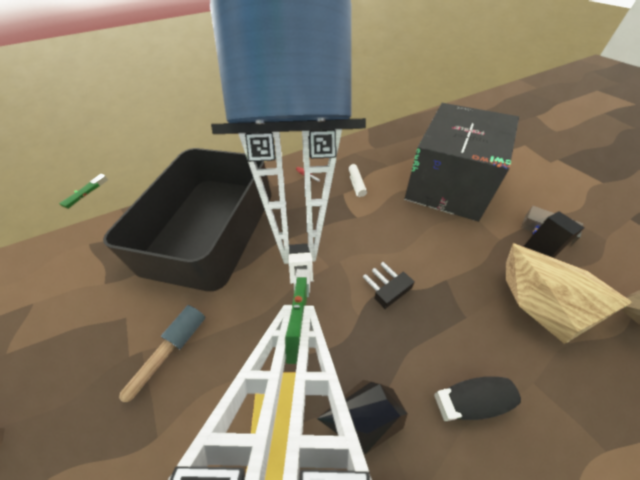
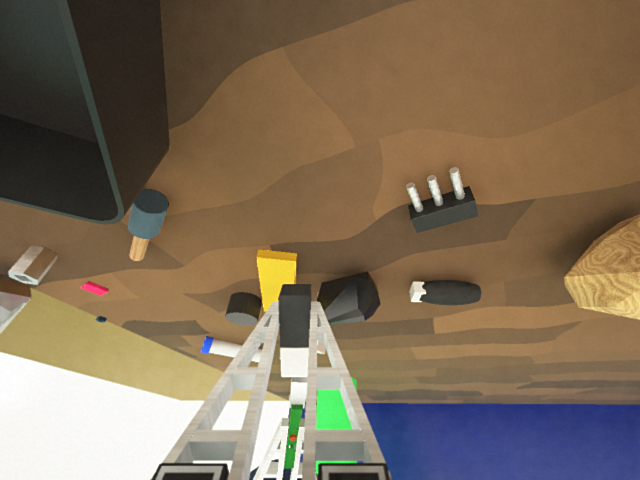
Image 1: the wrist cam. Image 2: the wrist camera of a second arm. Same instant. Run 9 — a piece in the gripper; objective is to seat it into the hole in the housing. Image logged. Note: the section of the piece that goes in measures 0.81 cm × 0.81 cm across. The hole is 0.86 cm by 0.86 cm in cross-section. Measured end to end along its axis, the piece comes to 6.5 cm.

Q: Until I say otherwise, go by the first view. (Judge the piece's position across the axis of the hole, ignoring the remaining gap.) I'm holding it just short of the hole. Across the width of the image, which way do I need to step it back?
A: To the left.
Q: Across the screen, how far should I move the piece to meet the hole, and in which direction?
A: 1.3 mm to the left
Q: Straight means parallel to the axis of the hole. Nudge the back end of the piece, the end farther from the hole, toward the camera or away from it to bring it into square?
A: Toward the camera
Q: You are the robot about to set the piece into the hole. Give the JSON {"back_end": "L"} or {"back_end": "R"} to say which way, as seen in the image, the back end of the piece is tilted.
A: {"back_end": "L"}
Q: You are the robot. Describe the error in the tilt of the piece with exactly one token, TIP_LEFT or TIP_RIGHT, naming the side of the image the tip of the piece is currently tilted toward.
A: TIP_RIGHT
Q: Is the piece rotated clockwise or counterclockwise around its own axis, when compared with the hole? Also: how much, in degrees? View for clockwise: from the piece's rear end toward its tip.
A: 3 deg clockwise
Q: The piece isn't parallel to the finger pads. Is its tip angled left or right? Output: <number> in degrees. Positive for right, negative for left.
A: 0
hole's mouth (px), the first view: [301, 271]
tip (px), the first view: [303, 274]
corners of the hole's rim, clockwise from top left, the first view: [294, 265], [307, 264], [308, 277], [294, 278]
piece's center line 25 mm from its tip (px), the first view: [300, 297]
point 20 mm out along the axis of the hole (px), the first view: [302, 284]
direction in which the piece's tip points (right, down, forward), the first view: [0.02, -0.36, 0.93]
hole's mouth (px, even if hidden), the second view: [297, 367]
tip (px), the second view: [300, 376]
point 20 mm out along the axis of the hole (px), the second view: [298, 398]
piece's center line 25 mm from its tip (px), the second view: [295, 410]
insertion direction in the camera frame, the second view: [0.00, -0.97, -0.26]
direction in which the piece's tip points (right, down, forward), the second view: [0.13, -0.92, -0.37]
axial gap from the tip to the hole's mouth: 5.9 mm
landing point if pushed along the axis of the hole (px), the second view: [300, 367]
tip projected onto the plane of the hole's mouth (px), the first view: [303, 271]
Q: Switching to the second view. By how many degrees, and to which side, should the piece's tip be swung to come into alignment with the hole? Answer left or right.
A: 7 degrees, left
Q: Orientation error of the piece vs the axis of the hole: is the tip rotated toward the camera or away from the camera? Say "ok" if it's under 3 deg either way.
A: toward
